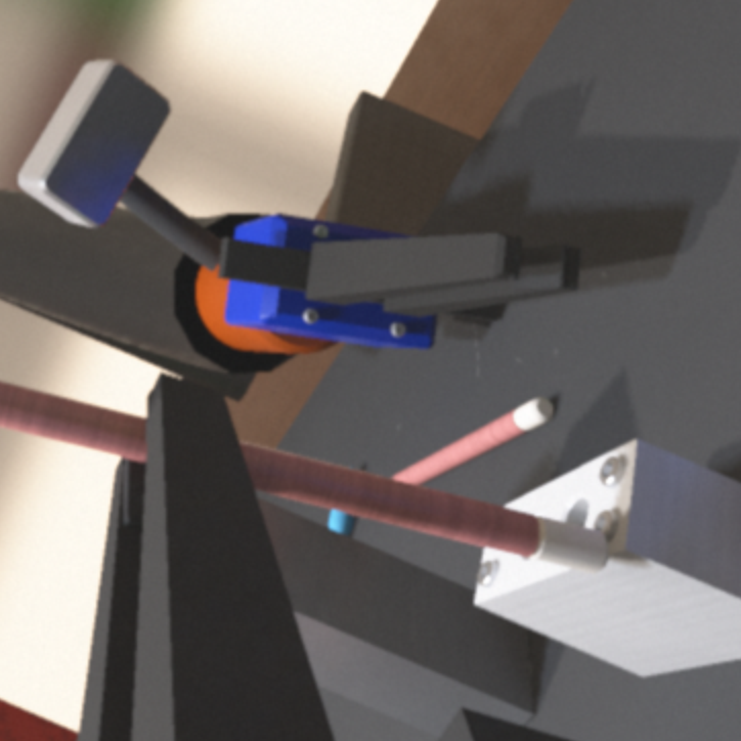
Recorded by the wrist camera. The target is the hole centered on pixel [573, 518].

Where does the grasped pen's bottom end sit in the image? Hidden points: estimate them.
[601, 553]

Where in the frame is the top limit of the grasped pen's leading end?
[604, 538]

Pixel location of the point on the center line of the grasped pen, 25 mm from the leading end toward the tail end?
[459, 518]

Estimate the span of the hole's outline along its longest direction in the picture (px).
47

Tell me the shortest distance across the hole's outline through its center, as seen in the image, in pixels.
22

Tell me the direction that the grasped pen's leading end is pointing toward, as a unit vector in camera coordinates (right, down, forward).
[0.97, 0.25, 0.04]

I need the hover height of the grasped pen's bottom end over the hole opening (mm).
1.9

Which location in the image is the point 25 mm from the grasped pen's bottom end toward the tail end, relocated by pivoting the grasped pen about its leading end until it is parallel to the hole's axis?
[464, 494]

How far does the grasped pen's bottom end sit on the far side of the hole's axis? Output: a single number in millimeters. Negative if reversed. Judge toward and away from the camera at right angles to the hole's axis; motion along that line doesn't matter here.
-17.4

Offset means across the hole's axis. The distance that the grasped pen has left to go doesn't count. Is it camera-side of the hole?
Yes.

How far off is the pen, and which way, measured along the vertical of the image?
3.7 mm toward the bottom

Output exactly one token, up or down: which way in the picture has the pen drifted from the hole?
down

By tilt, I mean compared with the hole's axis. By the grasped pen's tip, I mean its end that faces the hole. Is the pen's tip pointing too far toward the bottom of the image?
No

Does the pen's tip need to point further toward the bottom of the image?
Yes

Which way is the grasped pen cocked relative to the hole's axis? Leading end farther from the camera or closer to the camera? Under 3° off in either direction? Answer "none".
none
